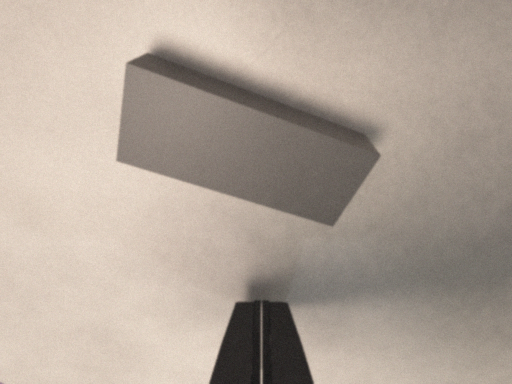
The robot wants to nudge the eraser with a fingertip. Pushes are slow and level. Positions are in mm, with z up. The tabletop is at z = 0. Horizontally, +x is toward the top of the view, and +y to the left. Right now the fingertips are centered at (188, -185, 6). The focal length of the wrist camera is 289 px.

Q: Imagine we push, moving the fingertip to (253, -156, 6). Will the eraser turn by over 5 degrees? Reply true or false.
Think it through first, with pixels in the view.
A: The push goes from (261, 310) to (129, 125).
In the view, it goes mostly up.
The center of mass is at (247, 146).
The push's line passes left of the center of mass.
Pushing up, left of the center of mass, turns it clockwise.
Answer: true

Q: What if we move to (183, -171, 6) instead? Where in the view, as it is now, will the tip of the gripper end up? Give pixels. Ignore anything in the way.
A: (221, 318)

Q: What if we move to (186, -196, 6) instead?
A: (293, 313)
